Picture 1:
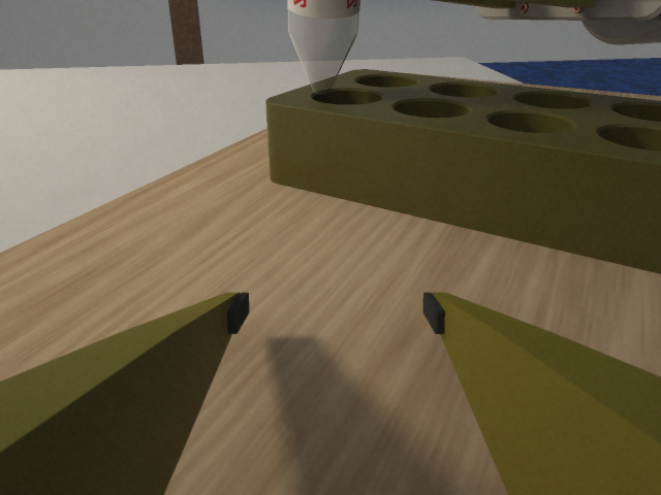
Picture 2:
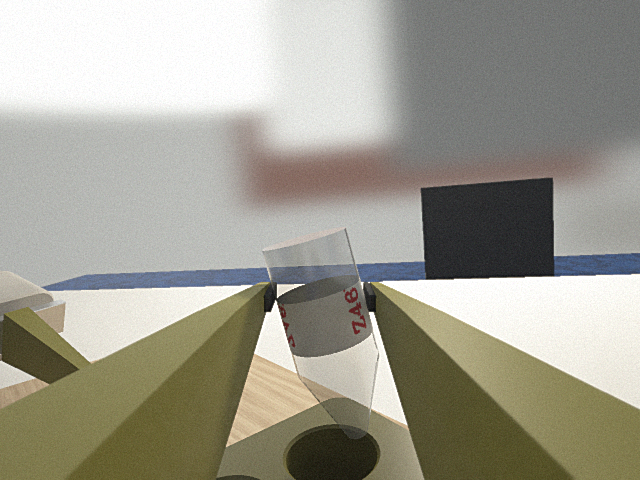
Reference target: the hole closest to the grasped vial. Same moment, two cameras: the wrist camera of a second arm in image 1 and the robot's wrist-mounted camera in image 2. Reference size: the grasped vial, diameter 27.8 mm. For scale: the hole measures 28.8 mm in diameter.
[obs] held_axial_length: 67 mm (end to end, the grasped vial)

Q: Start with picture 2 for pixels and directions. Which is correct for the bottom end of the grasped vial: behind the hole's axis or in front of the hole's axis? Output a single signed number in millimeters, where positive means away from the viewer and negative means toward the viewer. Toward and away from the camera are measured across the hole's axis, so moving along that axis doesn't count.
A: 8
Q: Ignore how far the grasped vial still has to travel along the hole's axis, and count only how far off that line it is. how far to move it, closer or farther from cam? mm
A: closer, 8 mm
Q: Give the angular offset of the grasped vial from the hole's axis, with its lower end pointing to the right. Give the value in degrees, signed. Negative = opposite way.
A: 10
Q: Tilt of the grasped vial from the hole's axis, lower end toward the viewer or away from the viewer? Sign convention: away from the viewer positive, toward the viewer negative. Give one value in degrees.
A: -1
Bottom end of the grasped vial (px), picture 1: (321, 91)
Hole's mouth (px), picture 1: (347, 95)
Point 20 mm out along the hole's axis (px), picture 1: (347, 45)
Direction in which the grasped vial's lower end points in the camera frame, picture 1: [-0.05, 0.79, 0.61]
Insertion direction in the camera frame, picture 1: [0.00, 0.89, 0.46]
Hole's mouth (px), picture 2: (331, 452)
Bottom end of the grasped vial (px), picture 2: (357, 432)
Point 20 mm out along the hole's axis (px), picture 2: (326, 392)
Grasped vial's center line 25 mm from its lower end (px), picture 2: (338, 362)
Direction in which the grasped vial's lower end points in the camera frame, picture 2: [0.26, 0.96, 0.09]
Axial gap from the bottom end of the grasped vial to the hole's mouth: 1 mm
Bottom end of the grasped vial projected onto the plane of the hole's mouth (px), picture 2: (357, 434)
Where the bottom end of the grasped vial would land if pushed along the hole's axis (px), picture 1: (321, 92)
